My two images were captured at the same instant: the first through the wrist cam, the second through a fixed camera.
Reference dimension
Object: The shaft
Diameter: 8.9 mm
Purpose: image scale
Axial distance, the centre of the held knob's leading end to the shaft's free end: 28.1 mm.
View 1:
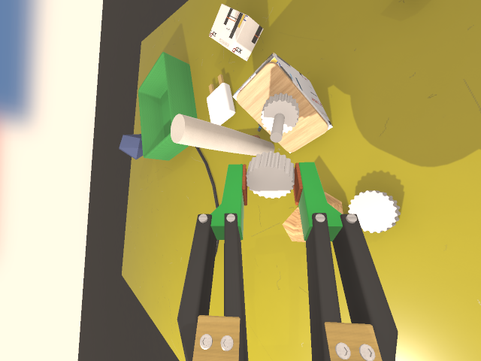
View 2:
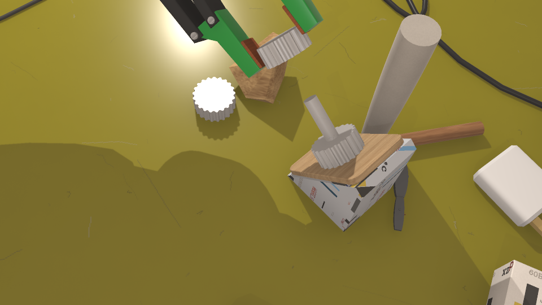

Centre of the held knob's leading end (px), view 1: (271, 169)
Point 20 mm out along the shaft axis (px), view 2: (293, 70)
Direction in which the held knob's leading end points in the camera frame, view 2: [0.50, 0.83, 0.25]
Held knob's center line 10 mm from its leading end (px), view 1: (269, 179)
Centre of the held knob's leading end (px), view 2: (289, 56)
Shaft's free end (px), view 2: (309, 98)
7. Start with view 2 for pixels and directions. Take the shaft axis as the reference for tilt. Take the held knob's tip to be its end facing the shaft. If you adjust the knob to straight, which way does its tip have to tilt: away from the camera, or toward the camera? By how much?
Away from the camera, 2.6 degrees
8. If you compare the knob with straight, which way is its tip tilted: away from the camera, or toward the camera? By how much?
Toward the camera, 2.6 degrees
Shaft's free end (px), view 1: (276, 137)
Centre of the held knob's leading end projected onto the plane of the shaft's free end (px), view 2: (311, 94)
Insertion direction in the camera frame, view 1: [0.23, -0.70, 0.67]
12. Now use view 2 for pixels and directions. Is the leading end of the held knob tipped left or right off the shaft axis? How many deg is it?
0.9° left
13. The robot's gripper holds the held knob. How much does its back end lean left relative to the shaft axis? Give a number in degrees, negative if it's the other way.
-0.9
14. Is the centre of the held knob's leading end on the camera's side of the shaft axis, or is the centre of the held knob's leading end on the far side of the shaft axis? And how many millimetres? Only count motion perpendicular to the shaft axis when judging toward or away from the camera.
7 mm to the far side
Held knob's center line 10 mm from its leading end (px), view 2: (281, 41)
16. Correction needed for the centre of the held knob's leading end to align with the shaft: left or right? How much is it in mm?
2 mm left
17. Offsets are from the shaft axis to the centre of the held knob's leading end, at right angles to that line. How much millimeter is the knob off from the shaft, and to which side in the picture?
2 mm to the right
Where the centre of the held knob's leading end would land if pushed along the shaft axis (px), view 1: (275, 145)
